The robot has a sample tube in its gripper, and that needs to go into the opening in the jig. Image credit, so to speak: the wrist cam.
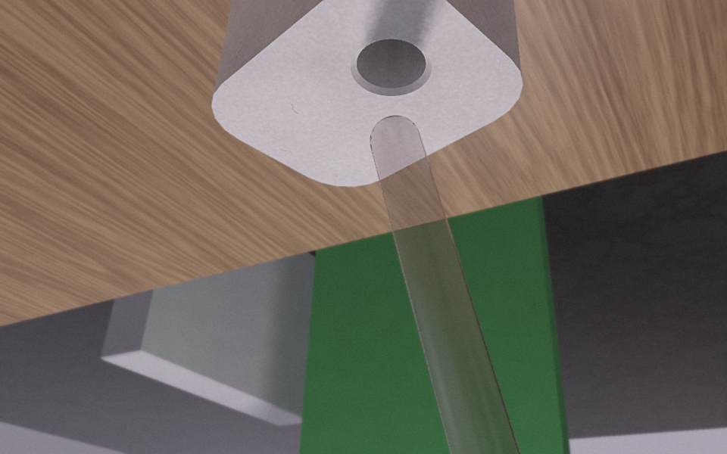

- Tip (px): (389, 121)
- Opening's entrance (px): (391, 69)
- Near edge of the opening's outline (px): (391, 43)
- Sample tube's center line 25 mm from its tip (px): (426, 250)
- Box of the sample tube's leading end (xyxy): [378, 113, 400, 128]
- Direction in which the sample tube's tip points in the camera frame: [-0.20, -0.85, 0.48]
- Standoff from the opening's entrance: 6.7 mm
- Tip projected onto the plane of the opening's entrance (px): (390, 91)
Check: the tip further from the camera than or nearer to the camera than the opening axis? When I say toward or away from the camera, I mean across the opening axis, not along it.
Further
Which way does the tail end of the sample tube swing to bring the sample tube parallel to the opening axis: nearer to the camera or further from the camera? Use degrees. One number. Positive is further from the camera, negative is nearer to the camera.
-1
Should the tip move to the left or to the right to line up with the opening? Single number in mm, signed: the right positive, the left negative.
0.0
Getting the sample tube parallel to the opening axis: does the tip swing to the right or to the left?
Right
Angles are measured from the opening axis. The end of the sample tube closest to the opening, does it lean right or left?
It leans left.
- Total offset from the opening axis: 5.5 mm
